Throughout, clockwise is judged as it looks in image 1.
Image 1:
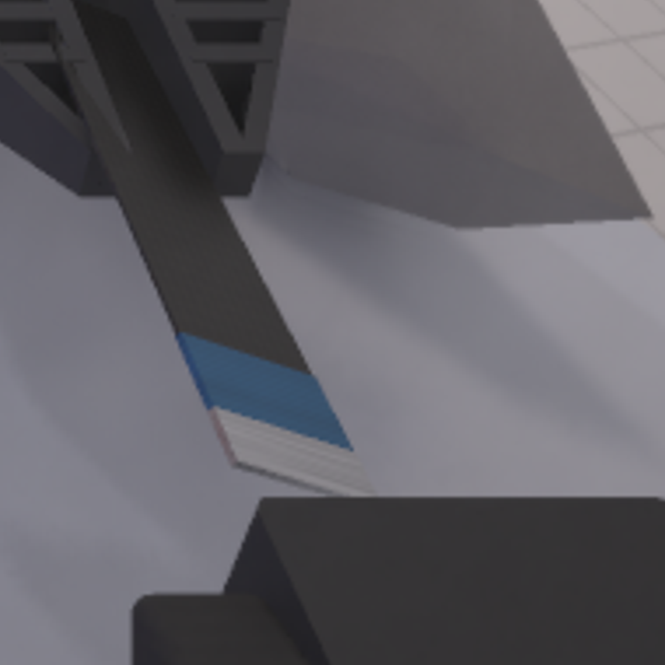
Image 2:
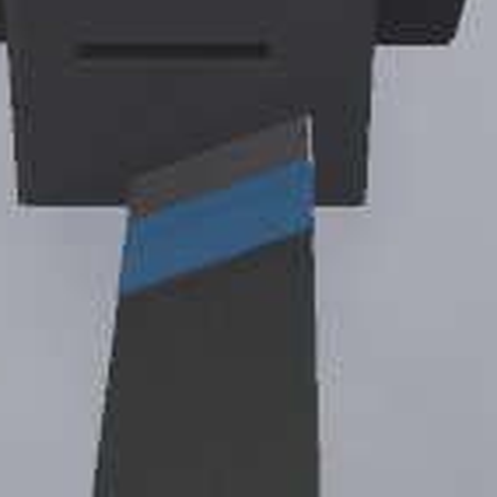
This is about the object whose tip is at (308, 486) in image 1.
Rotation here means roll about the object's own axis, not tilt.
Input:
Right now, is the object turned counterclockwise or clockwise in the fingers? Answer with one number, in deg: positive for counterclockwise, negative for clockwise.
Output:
-26
